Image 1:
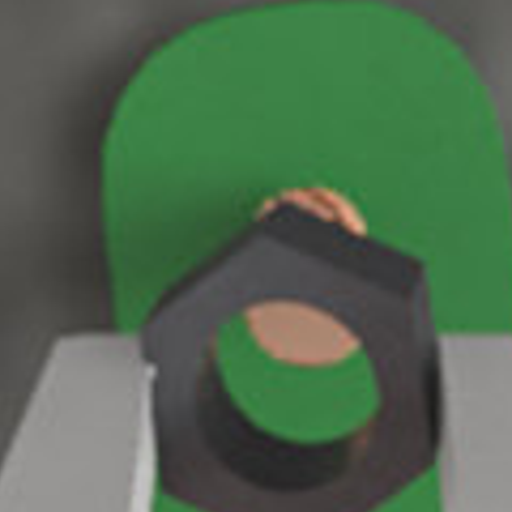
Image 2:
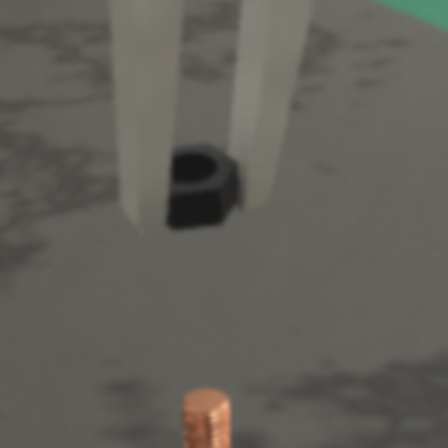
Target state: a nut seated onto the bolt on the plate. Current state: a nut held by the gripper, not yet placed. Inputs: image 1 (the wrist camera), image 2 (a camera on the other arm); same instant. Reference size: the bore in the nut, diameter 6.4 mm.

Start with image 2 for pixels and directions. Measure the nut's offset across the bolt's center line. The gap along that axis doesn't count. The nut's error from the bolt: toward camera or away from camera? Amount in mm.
Away from camera, 0.9 mm.
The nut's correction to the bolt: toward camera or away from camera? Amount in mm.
Toward camera, 0.9 mm.
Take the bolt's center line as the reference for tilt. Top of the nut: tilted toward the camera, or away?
Toward
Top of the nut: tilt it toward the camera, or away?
Away
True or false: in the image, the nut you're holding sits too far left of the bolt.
True
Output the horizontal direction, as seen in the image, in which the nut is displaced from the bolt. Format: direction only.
left
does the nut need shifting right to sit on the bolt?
yes
